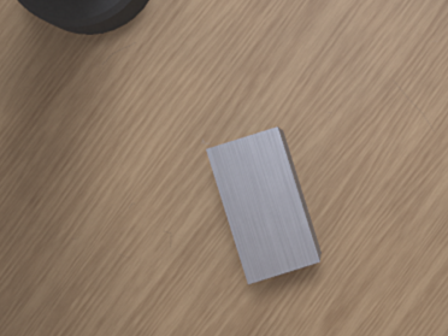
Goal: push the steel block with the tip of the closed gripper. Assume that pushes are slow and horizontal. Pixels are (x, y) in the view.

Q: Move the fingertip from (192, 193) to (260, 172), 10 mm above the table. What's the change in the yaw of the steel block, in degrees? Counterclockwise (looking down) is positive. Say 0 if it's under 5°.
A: -36
